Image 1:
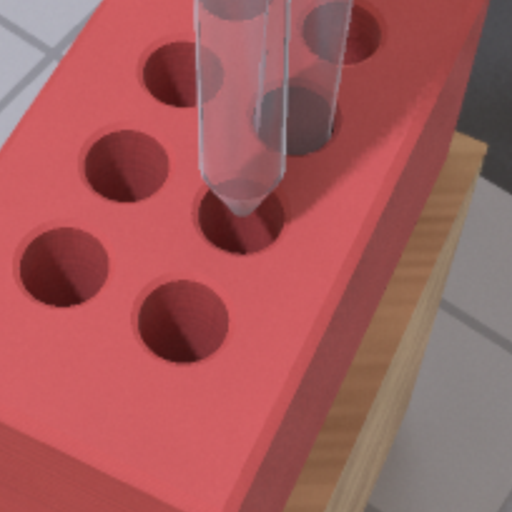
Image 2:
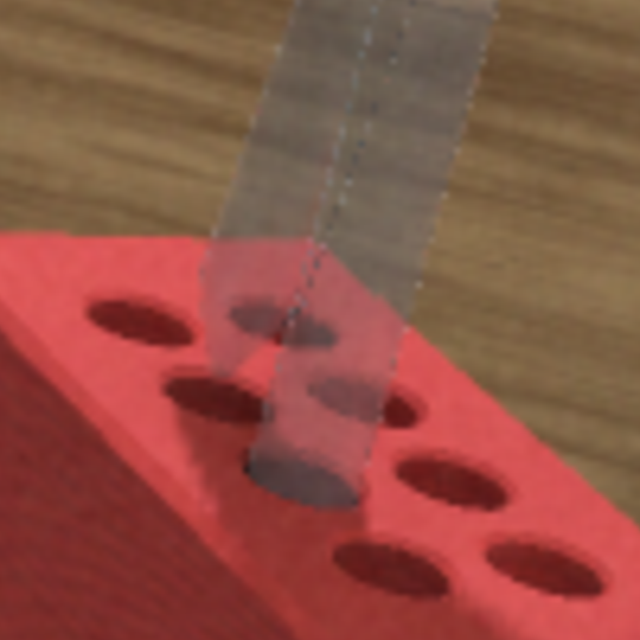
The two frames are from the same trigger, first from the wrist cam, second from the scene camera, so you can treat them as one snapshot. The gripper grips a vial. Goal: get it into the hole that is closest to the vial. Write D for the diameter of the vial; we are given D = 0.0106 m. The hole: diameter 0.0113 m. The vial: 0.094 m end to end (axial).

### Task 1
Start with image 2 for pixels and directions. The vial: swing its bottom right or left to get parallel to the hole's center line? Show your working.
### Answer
Bottom at (220, 371)
30 mm back along its center line: (318, 104)
If it were straight, that would be at (294, 98)
The difference has a component of 24.4 px right
At about 10.6 px/mm, that's 24.4 / 10.6 = 2.3 mm
Its tail end leans asin(2.3 / 30) = 4° that way, so its bottom points left
So: right
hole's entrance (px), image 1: (241, 212)
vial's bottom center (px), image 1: (242, 208)
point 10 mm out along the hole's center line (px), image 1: (245, 171)
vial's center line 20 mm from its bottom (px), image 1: (242, 112)
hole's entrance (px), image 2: (220, 395)
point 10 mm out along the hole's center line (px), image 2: (245, 305)
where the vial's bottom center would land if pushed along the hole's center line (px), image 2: (214, 391)
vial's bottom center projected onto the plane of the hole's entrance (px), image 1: (241, 217)

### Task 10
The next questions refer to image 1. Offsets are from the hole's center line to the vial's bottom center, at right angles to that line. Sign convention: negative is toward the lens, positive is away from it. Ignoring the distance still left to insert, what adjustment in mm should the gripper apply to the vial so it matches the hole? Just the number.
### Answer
0.8

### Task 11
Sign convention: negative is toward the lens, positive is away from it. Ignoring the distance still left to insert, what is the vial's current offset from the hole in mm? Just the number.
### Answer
-0.8

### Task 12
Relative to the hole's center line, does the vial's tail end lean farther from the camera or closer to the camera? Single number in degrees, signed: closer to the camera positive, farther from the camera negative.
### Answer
-3
